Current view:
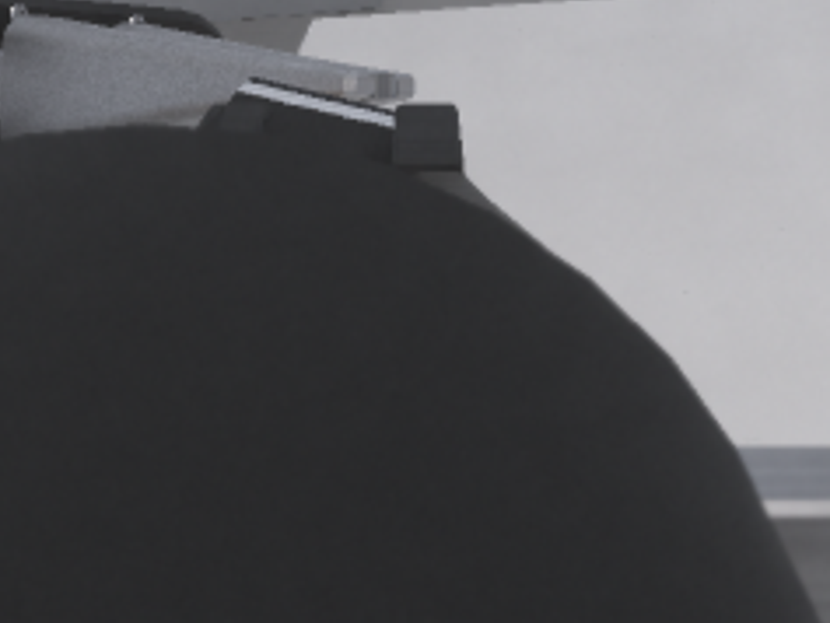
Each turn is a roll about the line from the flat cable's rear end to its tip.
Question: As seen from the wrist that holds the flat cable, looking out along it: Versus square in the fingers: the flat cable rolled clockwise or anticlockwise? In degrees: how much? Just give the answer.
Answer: Clockwise, 13 degrees

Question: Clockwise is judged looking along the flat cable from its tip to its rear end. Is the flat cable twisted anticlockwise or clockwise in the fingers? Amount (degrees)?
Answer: Anticlockwise, 13 degrees

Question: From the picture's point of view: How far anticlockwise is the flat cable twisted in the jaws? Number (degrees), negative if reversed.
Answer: -13

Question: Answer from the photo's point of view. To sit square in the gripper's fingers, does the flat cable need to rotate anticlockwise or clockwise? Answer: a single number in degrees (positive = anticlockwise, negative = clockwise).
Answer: 13
